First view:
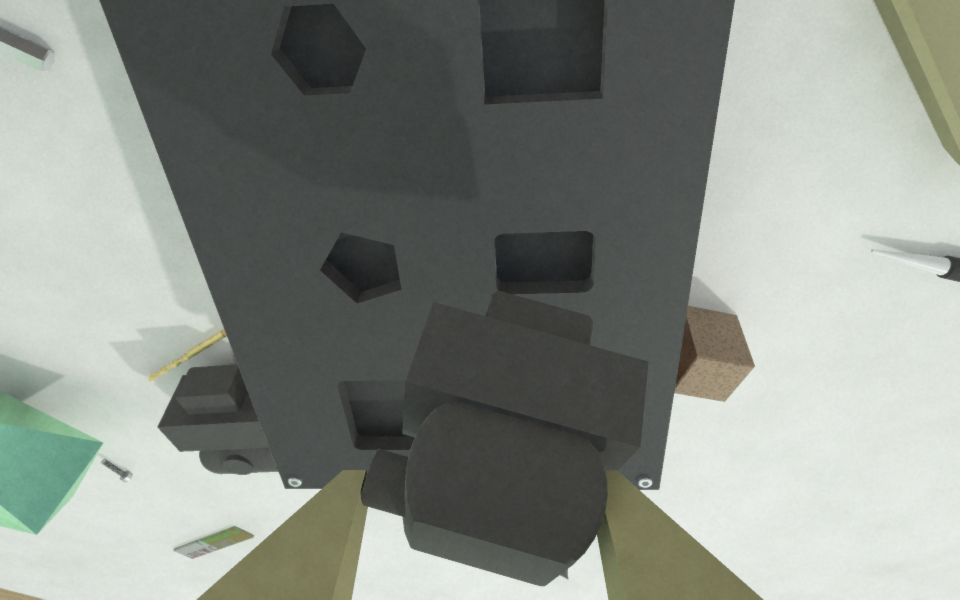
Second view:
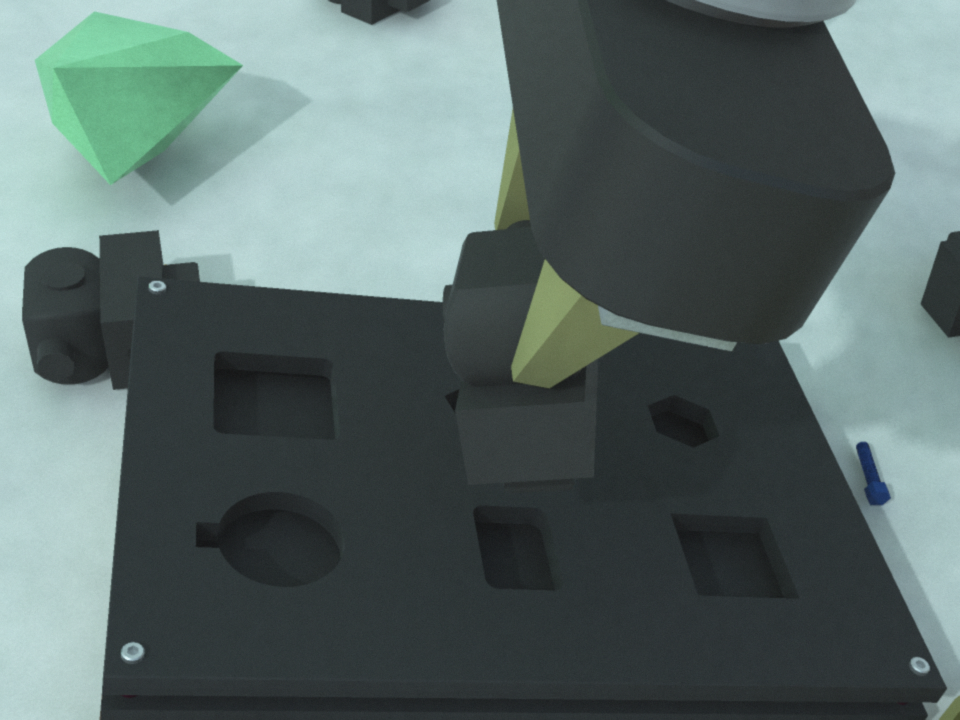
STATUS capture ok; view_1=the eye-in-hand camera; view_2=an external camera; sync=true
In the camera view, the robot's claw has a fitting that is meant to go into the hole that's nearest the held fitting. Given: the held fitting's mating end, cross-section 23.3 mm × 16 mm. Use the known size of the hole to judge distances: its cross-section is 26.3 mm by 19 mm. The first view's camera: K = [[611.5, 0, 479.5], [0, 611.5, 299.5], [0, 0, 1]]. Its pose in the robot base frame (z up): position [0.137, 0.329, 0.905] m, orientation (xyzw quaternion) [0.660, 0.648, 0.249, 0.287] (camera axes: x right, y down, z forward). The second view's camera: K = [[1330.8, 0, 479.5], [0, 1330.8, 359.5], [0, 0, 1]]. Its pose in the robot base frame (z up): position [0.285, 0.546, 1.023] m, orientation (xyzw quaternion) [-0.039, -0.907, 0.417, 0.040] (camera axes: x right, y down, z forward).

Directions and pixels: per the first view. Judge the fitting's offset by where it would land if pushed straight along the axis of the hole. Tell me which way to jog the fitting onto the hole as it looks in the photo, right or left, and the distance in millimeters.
Right, 2.5 millimeters

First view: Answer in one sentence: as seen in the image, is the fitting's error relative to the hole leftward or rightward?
Its error is leftward.

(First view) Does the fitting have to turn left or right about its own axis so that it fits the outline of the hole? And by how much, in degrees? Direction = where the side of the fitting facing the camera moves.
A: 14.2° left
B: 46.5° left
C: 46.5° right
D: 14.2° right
A

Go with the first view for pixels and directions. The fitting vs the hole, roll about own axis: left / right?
Right

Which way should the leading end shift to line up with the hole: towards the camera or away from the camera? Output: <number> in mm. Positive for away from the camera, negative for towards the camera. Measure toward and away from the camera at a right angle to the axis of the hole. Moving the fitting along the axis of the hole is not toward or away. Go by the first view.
0.4

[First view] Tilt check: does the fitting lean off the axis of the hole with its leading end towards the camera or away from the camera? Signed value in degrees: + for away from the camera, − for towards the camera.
-18.5

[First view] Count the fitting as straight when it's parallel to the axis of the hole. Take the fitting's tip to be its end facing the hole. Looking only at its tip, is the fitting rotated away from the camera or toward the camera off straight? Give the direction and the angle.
Toward the camera, 18.5°

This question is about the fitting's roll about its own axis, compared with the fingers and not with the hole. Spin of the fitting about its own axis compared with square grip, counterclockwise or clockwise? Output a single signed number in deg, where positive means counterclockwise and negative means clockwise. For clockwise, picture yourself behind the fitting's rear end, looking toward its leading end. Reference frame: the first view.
-7.5
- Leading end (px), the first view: (537, 321)
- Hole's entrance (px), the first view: (544, 263)
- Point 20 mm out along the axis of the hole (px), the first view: (547, 307)
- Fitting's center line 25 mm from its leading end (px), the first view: (515, 418)
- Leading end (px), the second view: (542, 463)
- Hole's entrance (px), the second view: (517, 546)
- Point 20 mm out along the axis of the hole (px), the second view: (537, 488)
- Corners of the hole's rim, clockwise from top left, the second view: (471, 504), (545, 508), (565, 590), (487, 588)
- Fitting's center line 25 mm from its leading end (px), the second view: (529, 369)
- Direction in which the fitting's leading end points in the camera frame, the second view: [0.14, 0.86, 0.49]
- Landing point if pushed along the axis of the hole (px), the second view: (517, 539)
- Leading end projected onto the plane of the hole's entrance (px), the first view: (535, 263)

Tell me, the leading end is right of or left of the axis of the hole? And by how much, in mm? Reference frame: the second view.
0.7 mm left

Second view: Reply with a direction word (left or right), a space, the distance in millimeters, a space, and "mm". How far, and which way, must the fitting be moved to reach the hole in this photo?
right 0.7 mm

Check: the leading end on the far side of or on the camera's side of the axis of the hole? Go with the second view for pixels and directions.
Far side
